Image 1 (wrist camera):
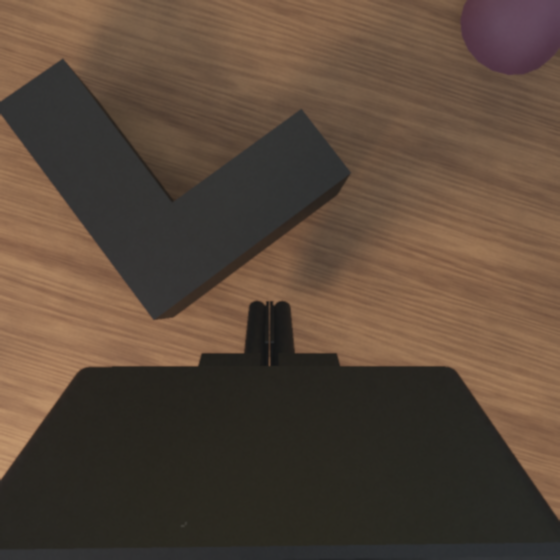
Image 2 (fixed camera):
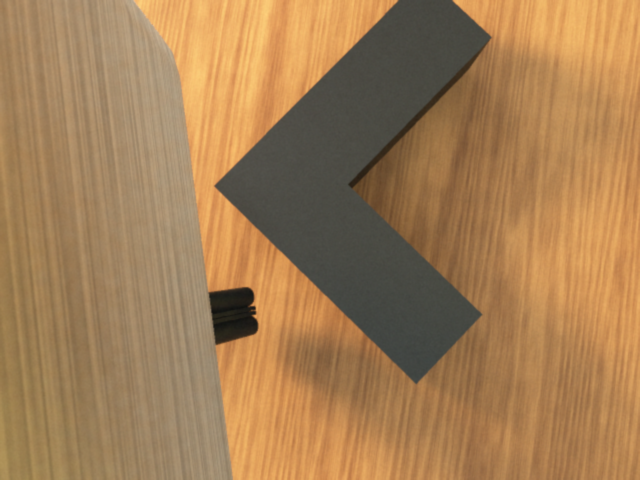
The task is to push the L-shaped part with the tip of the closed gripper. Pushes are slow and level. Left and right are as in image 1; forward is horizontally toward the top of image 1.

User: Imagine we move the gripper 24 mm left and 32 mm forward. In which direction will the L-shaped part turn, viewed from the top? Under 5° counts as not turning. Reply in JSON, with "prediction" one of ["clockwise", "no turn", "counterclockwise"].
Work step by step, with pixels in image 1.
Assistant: The push goes from [269, 323] to [208, 241].
In image 1, it goes mostly up.
The center of mass is at [175, 198].
The push's line passes through the center of mass.
Pushing up, through the center of mass, slides it with almost no turn.
Answer: {"prediction": "no turn"}
